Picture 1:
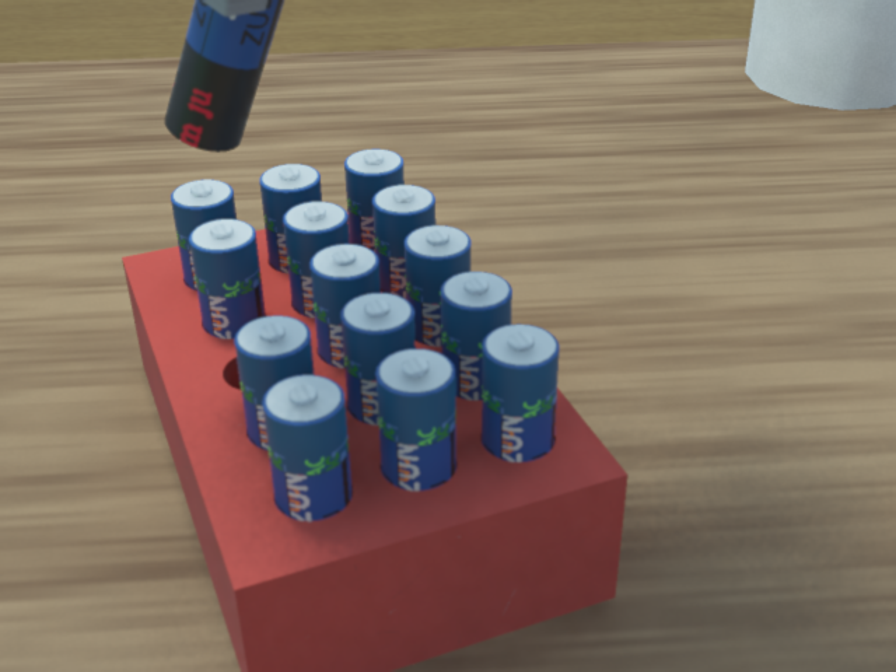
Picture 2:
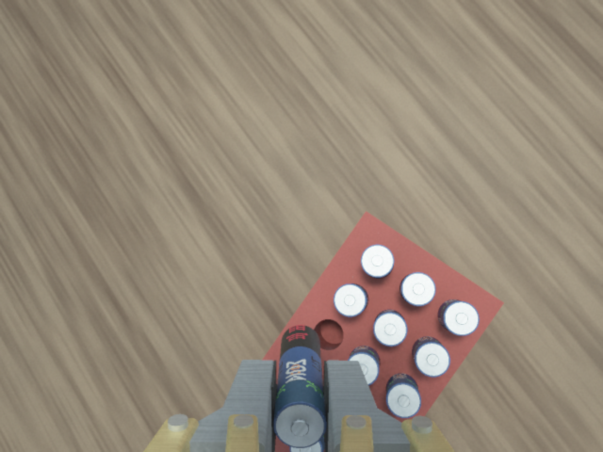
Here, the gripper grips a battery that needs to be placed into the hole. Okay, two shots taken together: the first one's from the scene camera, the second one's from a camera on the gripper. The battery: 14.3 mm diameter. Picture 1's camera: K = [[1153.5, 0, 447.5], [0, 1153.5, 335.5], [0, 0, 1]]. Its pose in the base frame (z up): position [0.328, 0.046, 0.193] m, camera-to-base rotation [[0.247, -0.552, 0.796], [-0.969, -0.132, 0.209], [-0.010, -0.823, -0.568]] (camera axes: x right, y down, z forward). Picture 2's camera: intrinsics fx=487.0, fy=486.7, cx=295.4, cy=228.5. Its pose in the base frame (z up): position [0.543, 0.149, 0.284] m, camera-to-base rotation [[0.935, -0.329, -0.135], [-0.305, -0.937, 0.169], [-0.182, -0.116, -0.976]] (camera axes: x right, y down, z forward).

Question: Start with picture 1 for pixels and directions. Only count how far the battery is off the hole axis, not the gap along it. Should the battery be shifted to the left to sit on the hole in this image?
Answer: No

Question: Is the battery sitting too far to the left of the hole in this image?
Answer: Yes

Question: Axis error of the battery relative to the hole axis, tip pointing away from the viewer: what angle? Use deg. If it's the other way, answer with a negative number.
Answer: +8

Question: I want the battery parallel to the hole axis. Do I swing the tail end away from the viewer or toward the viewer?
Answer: Away

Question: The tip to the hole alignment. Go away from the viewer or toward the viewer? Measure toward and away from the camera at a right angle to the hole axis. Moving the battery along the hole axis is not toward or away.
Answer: Away

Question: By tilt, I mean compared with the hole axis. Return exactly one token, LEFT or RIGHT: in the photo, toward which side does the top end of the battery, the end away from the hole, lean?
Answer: RIGHT

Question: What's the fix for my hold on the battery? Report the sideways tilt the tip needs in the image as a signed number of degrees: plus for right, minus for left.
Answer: 21°
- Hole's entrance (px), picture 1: [257, 370]
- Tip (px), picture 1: [202, 131]
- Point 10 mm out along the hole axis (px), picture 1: [252, 331]
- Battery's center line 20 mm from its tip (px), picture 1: [230, 35]
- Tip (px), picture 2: [300, 342]
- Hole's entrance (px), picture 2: [328, 334]
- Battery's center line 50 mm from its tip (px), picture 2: [299, 426]
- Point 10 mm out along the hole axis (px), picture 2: [325, 336]
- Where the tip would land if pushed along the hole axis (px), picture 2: [320, 329]
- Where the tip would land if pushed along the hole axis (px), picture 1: [237, 375]

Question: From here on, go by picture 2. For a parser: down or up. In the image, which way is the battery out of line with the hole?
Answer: up

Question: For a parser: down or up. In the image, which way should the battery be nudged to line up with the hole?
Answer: down
